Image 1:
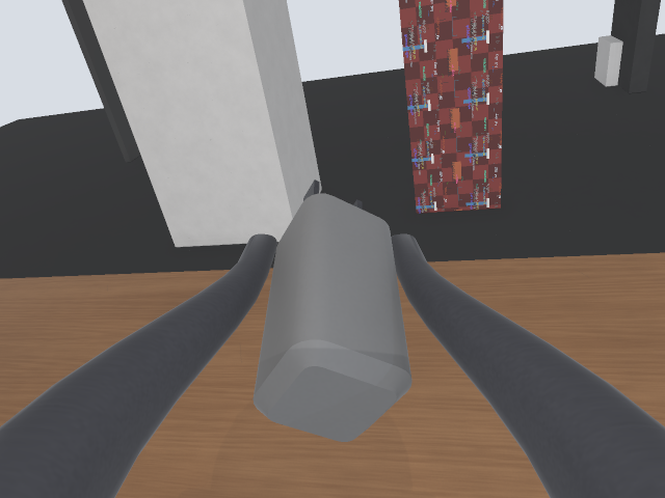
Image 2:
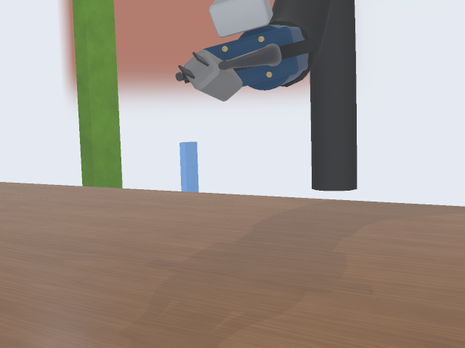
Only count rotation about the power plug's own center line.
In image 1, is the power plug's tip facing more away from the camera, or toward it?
Away
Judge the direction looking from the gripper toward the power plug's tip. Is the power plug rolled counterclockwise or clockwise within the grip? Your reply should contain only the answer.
Clockwise
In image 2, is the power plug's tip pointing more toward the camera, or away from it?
Toward
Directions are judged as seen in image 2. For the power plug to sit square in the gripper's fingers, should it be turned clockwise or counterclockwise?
Clockwise
